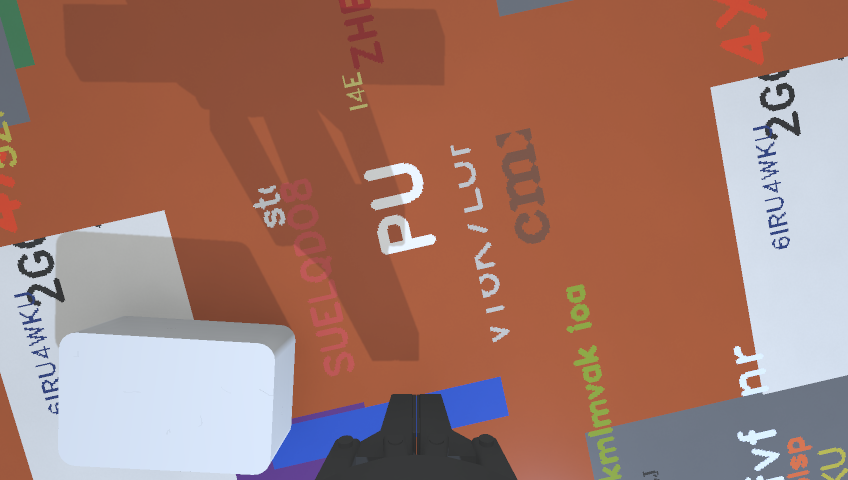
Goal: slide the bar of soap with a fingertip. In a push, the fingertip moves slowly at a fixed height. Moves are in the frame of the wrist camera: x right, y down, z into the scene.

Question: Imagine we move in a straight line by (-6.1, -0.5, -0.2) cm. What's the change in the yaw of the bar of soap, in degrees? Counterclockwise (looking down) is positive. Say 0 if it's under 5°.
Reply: 0

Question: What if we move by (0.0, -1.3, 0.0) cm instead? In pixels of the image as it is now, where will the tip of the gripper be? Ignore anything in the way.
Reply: (416, 375)
